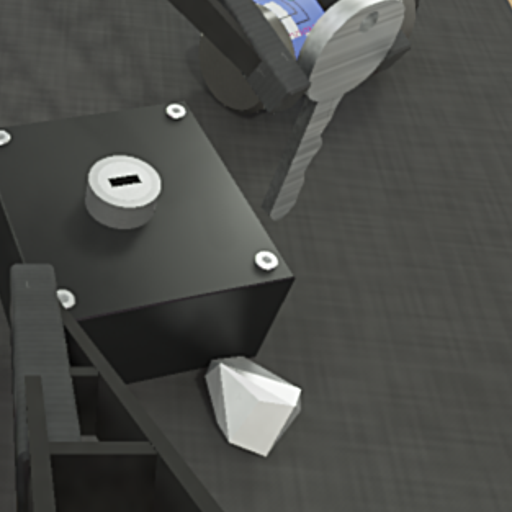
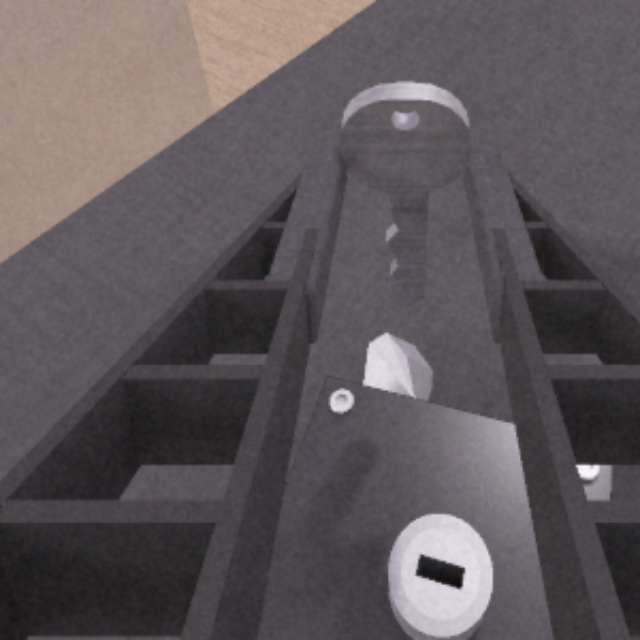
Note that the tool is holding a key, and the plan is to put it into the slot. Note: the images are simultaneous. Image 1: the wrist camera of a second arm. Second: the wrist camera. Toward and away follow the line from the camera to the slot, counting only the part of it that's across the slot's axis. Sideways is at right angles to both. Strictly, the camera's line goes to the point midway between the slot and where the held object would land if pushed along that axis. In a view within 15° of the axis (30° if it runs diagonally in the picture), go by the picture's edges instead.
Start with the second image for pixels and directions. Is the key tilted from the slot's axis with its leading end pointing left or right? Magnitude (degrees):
0.0°

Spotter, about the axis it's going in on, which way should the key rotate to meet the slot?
Clockwise

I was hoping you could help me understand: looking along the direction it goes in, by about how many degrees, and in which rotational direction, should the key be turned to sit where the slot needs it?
14.9° clockwise

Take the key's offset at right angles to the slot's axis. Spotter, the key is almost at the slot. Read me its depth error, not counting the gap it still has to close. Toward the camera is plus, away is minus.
-39 mm

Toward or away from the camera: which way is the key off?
Away from the camera

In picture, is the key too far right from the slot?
No
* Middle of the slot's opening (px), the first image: [124, 180]
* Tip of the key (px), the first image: [274, 215]
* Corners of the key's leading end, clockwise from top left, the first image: [266, 212], [274, 209], [283, 217], [274, 221]
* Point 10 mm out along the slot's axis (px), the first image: [131, 151]
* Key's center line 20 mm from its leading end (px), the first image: [305, 143]
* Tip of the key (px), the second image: [405, 301]
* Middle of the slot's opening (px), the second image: [440, 571]
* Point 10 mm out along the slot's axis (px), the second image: [442, 552]
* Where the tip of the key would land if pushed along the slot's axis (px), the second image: [405, 359]
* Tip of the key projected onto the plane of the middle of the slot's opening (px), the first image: [246, 280]
